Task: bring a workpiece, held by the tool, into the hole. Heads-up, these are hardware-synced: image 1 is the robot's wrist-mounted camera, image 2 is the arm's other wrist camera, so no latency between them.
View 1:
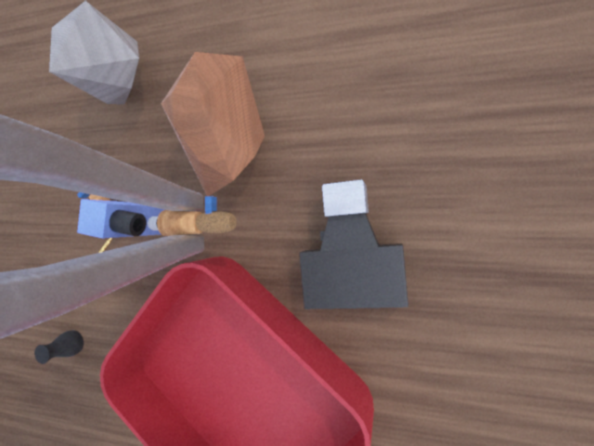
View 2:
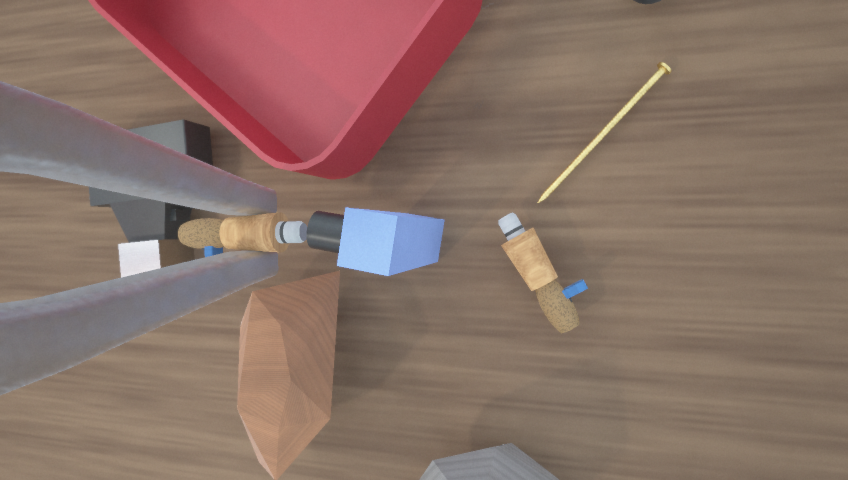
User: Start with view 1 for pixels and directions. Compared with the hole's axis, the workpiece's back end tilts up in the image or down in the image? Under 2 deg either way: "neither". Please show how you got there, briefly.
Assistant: Tip at (151, 223)
30 mm back along its center line: (200, 222)
If it were straight, that would be at (199, 232)
The difference has a component of 10.2 px up in the image
At about 1.92 px/mm, that's 10.2 / 1.92 = 5.3 mm
Its back end leans asin(5.3 / 30) = 10° that way, so its tip points down in the image
So: Up
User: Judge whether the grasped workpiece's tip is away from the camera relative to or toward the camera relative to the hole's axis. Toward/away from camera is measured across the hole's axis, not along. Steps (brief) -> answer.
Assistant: View 1: tip at (151, 223), hole at (138, 225)
View 2: tip at (303, 232), hole at (315, 229)
Let g be the gap along the axis, d the offset away from view 1's camera, and s the offset downward in view 1
s ≈ -2.3 mm
In view 1 it looks 6.3 mm out along the axis: 0.77 g + 0.64 d = 6.3
In view 2 it looks 3.9 mm out along the axis: 0.9 g - 0.43 d + 0.1 s = 3.9
Solving: g = 5.9 mm, d = 2.7 mm
So: Away
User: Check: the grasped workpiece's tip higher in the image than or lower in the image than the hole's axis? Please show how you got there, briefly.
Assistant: Tip at (151, 223), hole at (138, 225)
Gap along the axis ≈ 6.0 mm
Pushed straight in, it lands at (142, 221)
Its miss has a component of 4.2 px up in the image
Scale that way ≈ 1.84 px/mm
Offset = 4.2 / 1.84 = 2.3 mm
So: Higher
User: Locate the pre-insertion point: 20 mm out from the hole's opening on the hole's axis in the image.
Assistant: (169, 231)
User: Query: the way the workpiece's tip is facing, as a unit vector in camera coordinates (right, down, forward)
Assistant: [-0.96, 0.01, 0.27]
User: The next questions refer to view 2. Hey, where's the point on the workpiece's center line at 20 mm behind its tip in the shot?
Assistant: (252, 232)
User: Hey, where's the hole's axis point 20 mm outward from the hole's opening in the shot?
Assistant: (264, 220)
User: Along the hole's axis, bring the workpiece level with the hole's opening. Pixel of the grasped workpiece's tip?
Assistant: (319, 234)
